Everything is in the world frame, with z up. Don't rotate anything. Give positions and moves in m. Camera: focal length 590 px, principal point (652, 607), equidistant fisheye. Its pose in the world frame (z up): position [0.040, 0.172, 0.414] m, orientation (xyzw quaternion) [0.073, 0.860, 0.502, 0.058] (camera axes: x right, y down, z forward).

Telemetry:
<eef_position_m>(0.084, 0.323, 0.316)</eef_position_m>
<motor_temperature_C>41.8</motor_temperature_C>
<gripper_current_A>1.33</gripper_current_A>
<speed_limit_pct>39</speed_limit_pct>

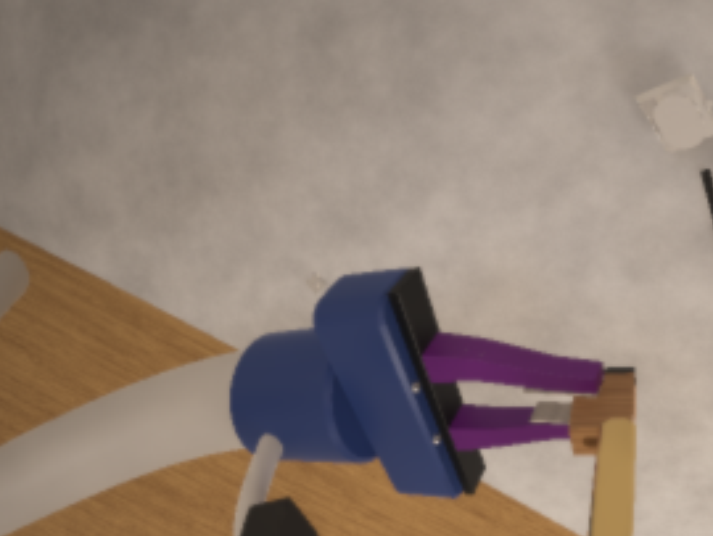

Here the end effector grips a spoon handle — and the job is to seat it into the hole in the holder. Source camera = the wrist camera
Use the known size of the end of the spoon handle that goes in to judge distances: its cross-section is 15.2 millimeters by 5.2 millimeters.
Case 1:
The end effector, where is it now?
(0.084, 0.323, 0.316)

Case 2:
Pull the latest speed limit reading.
39%
